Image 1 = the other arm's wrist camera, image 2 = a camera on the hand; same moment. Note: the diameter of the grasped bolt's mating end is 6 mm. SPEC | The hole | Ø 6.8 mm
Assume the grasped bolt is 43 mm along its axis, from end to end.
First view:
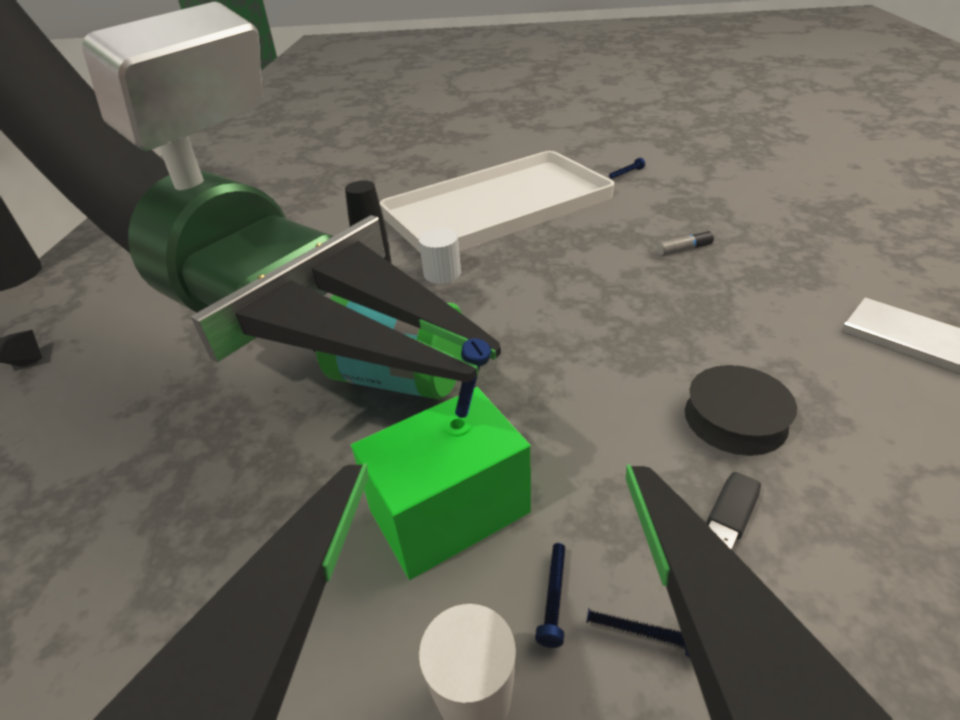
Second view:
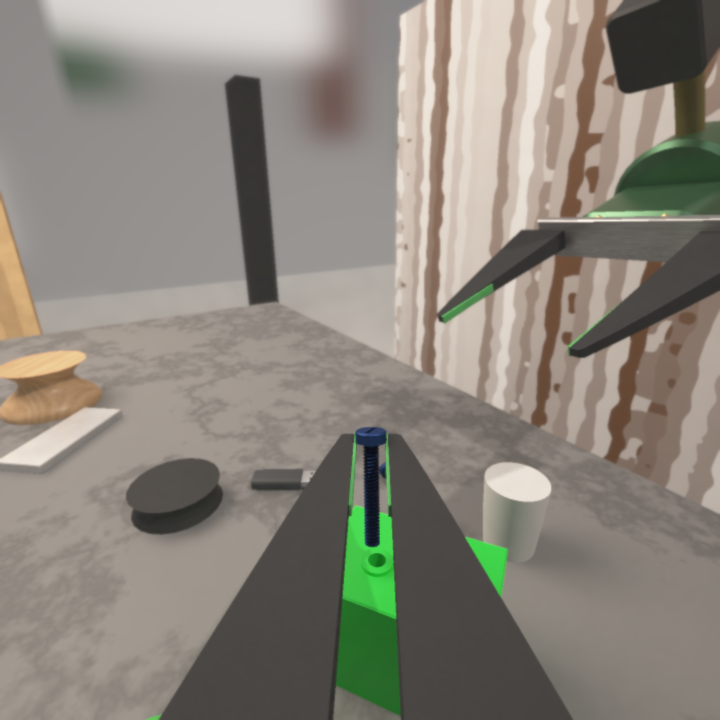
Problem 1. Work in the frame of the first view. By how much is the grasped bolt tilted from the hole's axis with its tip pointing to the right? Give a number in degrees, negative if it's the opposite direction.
-12
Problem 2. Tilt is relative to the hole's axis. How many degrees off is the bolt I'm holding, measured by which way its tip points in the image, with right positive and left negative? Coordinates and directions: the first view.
-12°
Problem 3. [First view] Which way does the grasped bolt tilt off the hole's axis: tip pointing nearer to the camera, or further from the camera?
further
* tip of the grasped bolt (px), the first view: (461, 413)
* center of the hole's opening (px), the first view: (457, 424)
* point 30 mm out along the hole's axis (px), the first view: (451, 373)
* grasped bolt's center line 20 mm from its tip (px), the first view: (468, 385)
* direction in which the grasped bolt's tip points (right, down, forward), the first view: [-0.16, 0.65, 0.75]
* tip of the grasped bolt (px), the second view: (372, 543)
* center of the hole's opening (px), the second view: (377, 559)
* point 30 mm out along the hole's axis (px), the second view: (377, 493)
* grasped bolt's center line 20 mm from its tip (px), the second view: (371, 491)
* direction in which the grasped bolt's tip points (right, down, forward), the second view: [0.01, 1.00, 0.09]
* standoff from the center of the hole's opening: 6.2 mm
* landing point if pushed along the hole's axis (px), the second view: (372, 556)
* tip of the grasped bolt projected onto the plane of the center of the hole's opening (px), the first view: (462, 423)
